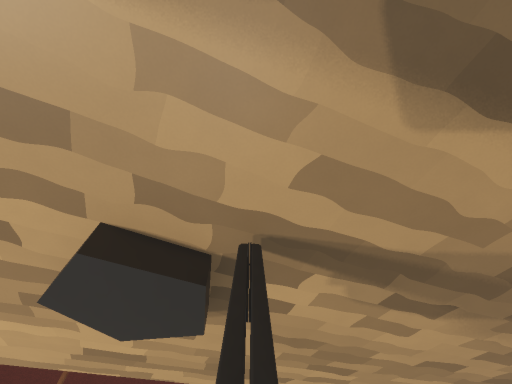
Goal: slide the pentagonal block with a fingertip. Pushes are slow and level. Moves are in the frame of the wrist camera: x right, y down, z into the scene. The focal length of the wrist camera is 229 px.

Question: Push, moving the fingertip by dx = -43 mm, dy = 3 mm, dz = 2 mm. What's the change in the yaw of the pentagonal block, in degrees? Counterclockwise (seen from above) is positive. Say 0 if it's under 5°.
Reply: 12
